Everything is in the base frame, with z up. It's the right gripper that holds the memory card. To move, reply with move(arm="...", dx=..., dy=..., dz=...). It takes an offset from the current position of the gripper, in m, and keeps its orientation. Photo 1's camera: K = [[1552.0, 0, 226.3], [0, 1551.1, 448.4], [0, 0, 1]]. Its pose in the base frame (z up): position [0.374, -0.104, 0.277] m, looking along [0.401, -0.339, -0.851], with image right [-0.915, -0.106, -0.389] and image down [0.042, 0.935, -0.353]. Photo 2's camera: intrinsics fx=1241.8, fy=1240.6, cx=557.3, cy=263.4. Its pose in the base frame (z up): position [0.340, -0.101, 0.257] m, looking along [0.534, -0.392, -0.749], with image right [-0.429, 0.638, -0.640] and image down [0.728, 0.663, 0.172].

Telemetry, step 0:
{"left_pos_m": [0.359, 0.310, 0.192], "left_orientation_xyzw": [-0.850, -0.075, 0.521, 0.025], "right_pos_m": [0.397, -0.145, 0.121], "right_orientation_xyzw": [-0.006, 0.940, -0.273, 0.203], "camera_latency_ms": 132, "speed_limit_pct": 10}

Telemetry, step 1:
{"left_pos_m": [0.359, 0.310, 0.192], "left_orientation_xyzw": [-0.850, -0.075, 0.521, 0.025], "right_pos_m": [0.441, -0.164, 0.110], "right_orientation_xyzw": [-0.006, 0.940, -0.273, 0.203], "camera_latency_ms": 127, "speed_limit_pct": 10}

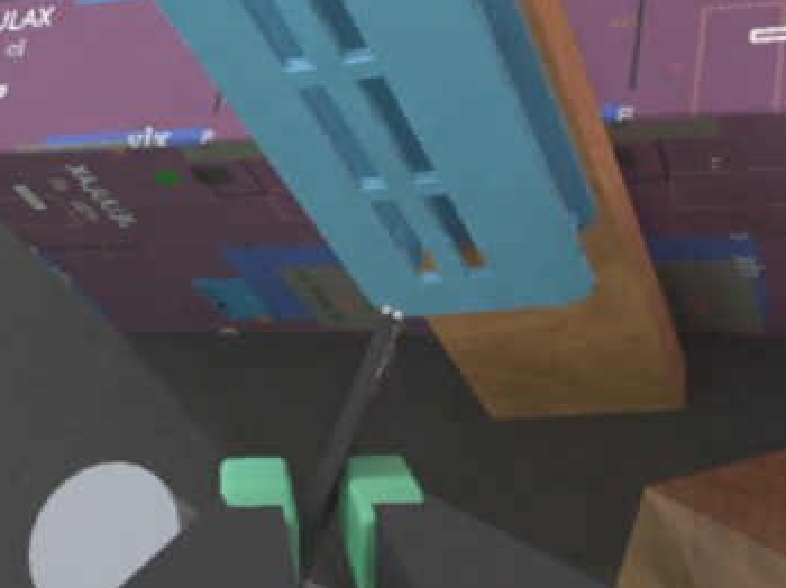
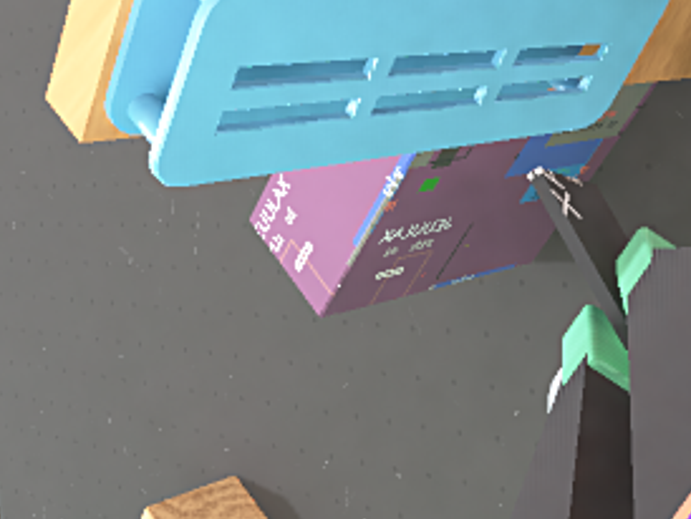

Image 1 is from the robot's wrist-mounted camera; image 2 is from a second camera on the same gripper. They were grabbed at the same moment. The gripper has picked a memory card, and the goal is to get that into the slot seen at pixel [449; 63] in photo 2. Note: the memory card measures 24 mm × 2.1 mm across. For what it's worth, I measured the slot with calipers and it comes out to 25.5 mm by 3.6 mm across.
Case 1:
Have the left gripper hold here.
move(arm="left", dx=0.000, dy=0.000, dz=0.000)
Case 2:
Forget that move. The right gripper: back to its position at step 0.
move(arm="right", dx=-0.044, dy=0.019, dz=0.011)
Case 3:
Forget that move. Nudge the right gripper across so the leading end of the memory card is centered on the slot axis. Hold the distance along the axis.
move(arm="right", dx=0.002, dy=0.000, dz=-0.003)
